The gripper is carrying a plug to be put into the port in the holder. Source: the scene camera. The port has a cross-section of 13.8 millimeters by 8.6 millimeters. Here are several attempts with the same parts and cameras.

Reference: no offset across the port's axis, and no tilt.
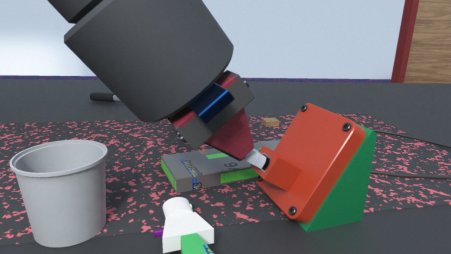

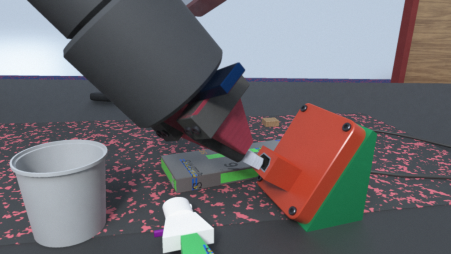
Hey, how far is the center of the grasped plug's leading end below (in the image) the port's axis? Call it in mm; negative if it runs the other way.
+1.8
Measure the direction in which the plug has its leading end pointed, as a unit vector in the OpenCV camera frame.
[0.79, 0.44, 0.44]
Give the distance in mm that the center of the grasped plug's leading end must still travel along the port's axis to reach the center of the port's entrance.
0.2 mm

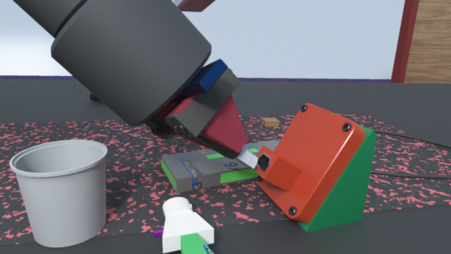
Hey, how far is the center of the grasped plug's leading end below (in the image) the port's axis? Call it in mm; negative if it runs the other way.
+4.0
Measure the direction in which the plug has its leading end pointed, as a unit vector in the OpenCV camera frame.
[0.74, 0.51, 0.44]
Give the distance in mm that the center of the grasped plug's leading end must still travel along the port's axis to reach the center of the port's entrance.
5.7 mm

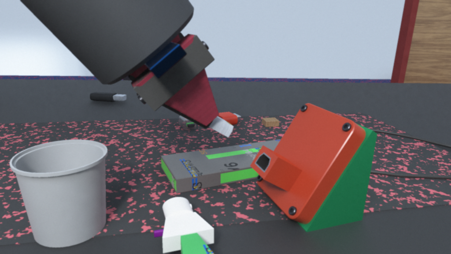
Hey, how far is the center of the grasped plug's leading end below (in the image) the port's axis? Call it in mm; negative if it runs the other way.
-7.9
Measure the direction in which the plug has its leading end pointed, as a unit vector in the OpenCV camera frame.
[0.79, 0.44, 0.44]
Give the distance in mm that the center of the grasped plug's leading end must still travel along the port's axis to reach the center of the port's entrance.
28.5 mm

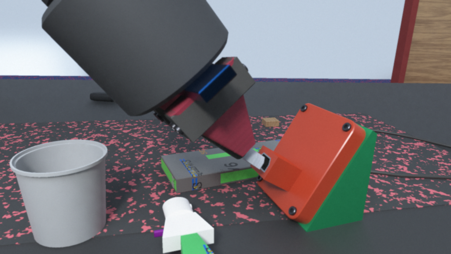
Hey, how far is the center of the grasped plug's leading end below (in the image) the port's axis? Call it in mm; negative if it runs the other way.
+1.4
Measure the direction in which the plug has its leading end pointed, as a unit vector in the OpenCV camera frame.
[0.70, 0.50, 0.51]
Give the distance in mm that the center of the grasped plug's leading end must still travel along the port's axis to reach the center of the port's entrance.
12.6 mm

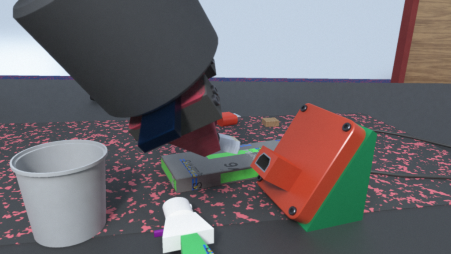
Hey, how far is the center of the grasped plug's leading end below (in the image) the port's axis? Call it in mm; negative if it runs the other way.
-1.0
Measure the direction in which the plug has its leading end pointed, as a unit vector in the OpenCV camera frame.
[0.85, 0.21, 0.49]
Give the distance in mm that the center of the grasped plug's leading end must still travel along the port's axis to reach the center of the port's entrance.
25.0 mm

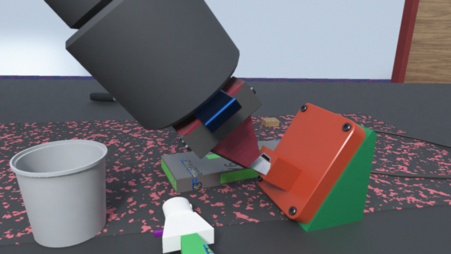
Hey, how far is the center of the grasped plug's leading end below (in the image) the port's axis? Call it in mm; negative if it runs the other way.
+2.2
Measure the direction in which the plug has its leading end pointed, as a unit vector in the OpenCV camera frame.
[0.76, 0.42, 0.50]
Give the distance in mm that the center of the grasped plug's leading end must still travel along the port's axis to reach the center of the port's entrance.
0.6 mm

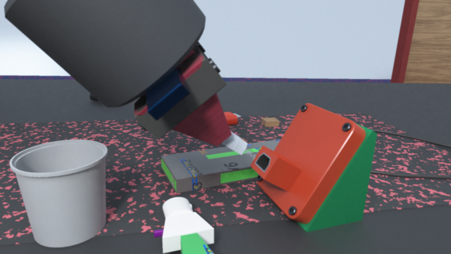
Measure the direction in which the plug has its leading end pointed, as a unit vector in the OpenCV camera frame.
[0.76, 0.47, 0.44]
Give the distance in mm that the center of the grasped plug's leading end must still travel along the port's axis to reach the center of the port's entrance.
25.5 mm
